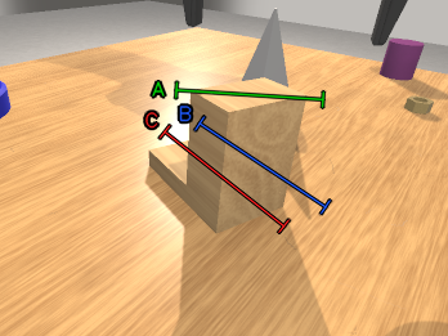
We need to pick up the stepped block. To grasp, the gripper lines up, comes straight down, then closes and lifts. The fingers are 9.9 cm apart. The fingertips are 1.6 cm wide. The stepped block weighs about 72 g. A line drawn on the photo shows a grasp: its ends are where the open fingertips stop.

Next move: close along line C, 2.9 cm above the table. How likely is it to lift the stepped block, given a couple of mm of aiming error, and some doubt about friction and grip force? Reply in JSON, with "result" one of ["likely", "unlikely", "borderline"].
{"result": "likely"}
